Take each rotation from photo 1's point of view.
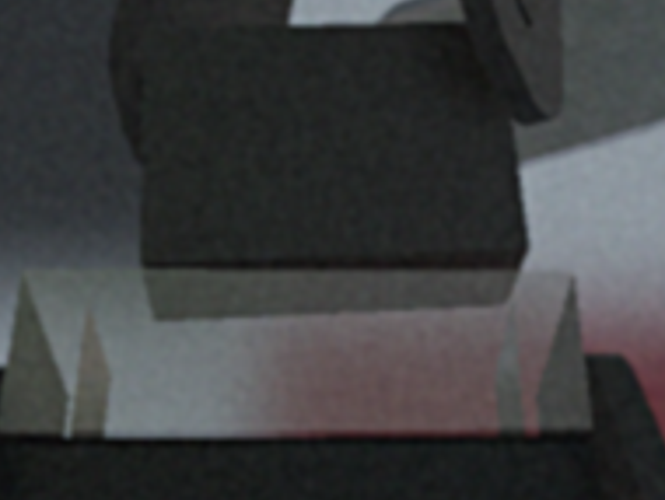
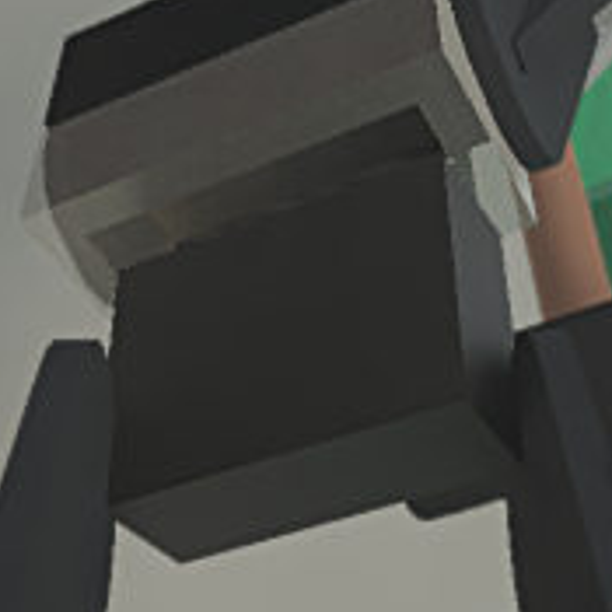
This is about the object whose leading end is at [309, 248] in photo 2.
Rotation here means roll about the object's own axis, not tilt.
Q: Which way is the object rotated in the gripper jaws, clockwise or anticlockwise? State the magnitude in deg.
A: clockwise, 29 degrees

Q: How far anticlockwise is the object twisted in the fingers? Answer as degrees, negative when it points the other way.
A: -29
